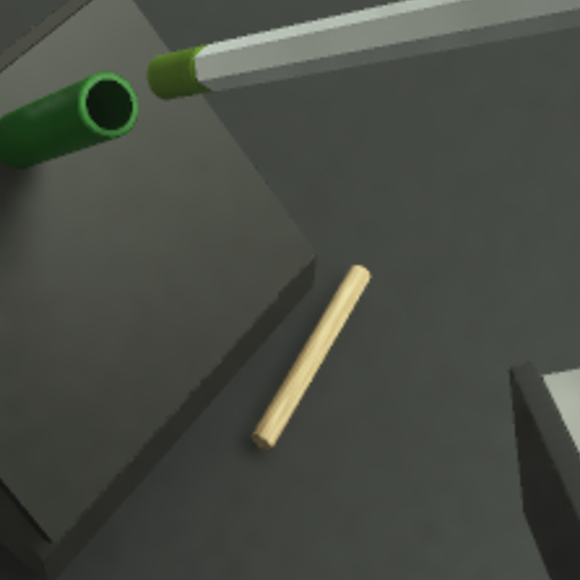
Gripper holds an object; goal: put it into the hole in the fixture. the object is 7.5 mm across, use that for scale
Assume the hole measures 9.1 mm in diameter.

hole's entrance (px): [109, 104]
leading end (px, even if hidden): [160, 78]
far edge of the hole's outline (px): [130, 96]
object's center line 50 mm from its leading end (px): [397, 30]
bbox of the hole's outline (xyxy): [86, 79, 132, 130]
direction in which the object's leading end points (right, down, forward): [-0.66, 0.13, 0.74]
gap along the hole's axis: 14.6 mm
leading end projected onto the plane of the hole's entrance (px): [120, 94]

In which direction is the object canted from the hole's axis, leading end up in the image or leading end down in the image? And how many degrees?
up, 6.7 degrees

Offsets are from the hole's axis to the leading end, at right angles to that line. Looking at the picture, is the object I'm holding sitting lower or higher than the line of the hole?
higher

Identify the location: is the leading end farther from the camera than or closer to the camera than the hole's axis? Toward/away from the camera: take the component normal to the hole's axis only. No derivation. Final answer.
farther

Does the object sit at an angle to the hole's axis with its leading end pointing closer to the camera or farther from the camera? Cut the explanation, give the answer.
closer

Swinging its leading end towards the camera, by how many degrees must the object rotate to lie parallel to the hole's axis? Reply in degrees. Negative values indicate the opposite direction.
-8.8
